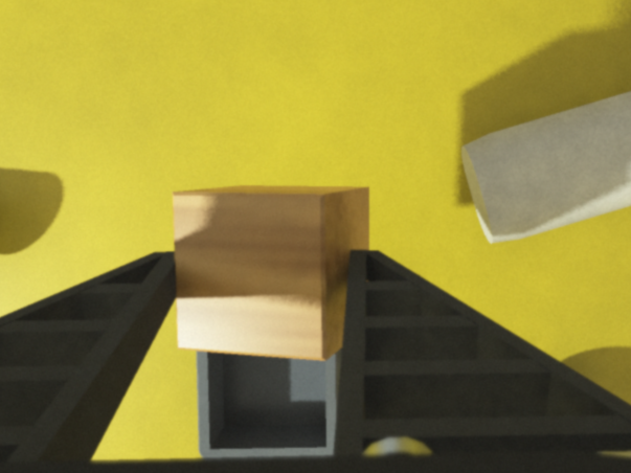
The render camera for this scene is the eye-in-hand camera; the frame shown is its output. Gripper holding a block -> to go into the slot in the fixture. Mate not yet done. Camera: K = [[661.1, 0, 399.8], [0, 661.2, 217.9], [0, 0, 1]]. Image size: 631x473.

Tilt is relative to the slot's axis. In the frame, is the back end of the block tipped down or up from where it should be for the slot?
down
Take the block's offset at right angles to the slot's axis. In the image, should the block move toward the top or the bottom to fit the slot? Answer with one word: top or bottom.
bottom
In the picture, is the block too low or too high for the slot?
It's too high in the picture.
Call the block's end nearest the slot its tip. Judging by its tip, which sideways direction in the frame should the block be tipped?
Left
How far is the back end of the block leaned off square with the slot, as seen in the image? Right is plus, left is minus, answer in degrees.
-15°
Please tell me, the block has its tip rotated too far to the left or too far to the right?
Too far to the right.
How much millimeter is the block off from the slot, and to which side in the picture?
10.3 mm to the right
